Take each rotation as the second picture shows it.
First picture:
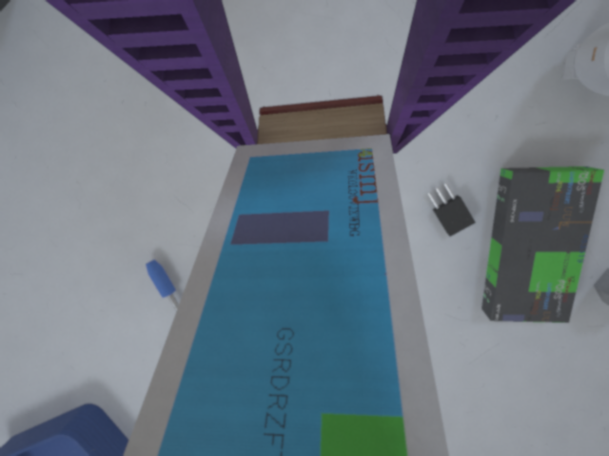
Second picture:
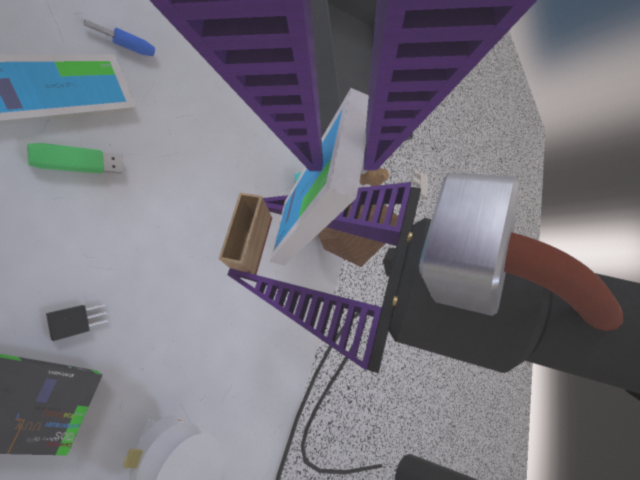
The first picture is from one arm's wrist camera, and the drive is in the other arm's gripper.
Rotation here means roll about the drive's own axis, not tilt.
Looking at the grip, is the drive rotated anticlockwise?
No
